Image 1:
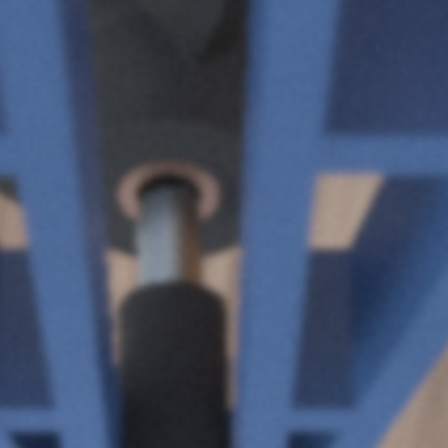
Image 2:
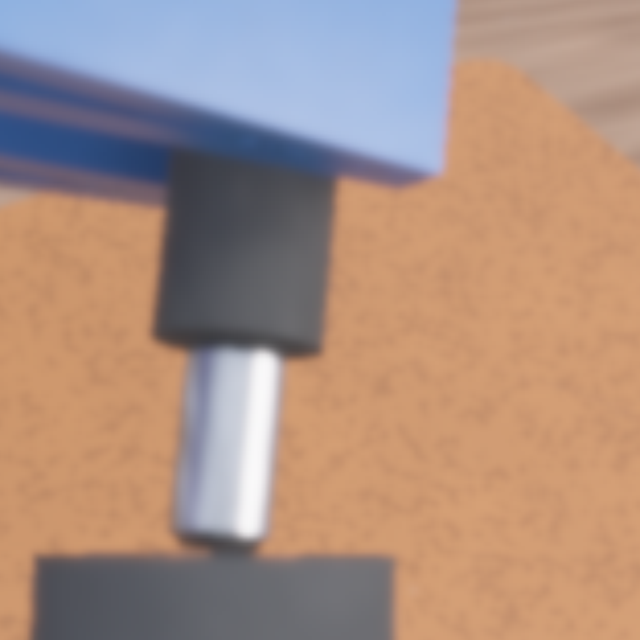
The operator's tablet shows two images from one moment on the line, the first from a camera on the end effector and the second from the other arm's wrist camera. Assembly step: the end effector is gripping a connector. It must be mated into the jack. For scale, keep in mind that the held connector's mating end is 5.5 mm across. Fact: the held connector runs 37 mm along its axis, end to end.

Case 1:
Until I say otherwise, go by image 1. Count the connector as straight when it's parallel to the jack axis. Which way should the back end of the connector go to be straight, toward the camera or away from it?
Toward the camera, by 5°.

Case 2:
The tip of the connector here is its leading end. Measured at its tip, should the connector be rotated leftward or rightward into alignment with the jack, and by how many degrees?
Rightward, 2°

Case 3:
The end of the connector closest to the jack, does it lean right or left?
It leans left.

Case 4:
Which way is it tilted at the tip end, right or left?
left
